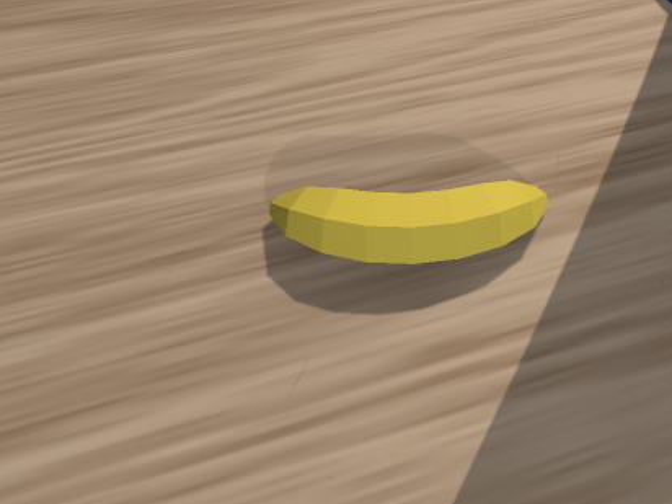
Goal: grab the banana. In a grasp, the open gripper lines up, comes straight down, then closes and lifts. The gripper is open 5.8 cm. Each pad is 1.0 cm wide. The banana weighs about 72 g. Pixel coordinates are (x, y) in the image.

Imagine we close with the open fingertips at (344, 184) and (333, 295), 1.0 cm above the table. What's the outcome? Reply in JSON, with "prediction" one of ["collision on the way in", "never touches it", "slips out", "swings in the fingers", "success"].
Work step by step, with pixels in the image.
Way in: clear.
The fingers overlap it by 1.9 cm from their tips.
Width at the pads: 3.4 cm
Once gripped, the pads press on it about 10° from head-on.
Weight: about 72 g
Center of mass: (410, 221), 3.3 cm horizontally from the middle of where it's gripped
The pads can hold that.
Answer: {"prediction": "success"}
